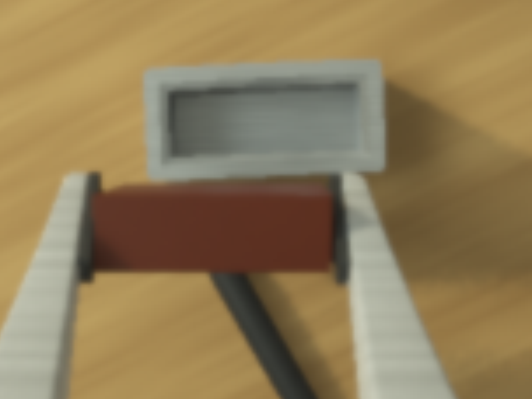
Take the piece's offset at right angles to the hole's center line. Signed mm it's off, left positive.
7 mm
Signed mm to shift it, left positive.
-7 mm
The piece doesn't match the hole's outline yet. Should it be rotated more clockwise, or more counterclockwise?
It should be rotated more counterclockwise.
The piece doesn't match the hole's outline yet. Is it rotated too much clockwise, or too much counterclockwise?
It's rotated too much clockwise.
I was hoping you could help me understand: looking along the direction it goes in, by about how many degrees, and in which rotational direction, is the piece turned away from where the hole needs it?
3° clockwise
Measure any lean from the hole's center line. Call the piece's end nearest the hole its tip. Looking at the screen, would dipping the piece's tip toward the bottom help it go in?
Yes
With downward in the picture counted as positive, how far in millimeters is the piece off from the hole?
+17 mm
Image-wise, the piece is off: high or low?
Low
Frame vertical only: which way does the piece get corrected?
Toward the top
